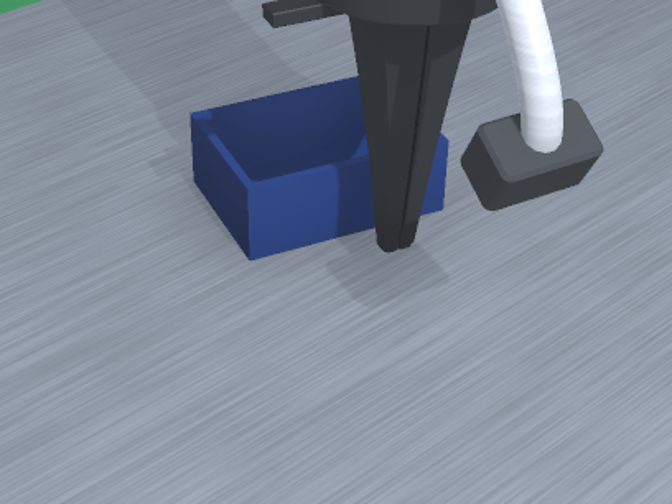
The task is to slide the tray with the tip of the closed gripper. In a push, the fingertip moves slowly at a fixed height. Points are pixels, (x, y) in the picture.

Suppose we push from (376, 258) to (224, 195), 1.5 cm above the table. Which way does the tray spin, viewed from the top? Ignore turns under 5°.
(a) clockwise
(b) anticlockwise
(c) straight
a
